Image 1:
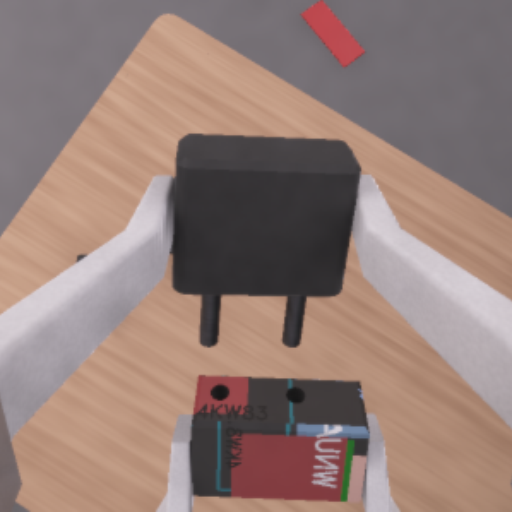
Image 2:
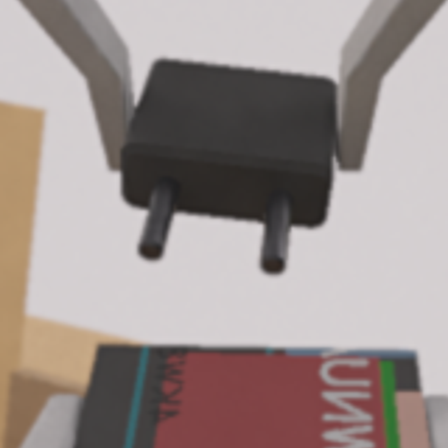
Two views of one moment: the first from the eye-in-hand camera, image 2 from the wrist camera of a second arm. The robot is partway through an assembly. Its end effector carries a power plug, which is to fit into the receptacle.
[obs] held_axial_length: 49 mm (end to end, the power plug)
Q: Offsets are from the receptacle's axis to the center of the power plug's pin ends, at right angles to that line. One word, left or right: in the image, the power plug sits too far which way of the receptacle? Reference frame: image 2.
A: left

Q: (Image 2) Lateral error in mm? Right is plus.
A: -2.8 mm

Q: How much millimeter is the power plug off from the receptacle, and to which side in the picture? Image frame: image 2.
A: 2.8 mm to the left

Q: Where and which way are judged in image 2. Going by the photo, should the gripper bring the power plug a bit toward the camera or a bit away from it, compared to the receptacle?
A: A bit away from the camera, 4.4 mm.

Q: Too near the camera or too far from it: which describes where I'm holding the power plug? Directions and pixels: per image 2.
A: Too near the camera.

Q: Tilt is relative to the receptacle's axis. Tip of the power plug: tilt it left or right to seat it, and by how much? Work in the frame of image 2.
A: Right by 3°
